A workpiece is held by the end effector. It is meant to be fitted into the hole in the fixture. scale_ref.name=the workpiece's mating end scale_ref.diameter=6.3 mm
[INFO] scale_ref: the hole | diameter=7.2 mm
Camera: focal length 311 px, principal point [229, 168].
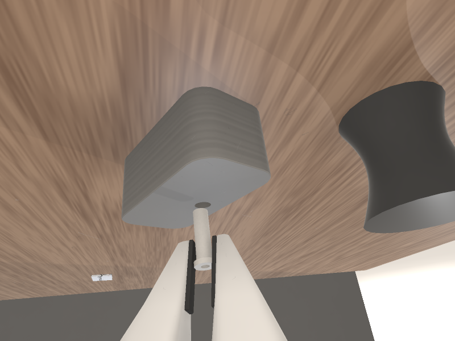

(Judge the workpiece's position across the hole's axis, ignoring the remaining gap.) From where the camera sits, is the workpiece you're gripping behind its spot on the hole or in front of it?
In front
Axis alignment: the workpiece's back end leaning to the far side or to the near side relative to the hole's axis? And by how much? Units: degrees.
Near side, 9 degrees
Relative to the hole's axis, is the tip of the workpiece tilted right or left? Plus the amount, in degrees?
Left, 1 degree
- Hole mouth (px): [202, 205]
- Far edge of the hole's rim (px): [202, 208]
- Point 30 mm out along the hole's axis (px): [207, 276]
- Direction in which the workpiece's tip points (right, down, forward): [-0.14, -0.80, 0.59]
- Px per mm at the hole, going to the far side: 0.8
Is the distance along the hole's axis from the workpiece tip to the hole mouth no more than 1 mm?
No
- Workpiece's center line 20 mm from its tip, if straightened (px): [203, 259]
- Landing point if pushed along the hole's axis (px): [199, 203]
